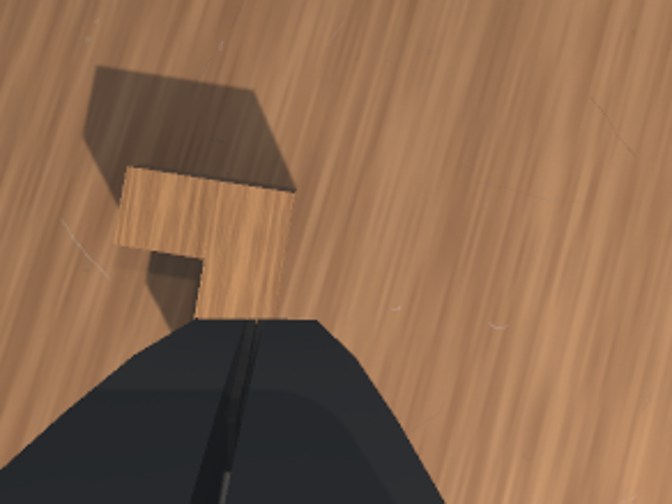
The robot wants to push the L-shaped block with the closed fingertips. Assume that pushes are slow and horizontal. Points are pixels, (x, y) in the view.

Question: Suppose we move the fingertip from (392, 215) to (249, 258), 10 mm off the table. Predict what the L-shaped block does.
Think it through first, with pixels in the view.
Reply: In the view, it goes mostly left.
The center of mass is at (221, 263).
The push's line passes through the center of mass.
Pushing left, through the center of mass, slides it with almost no turn.
Answer: It slides along with almost no turn.
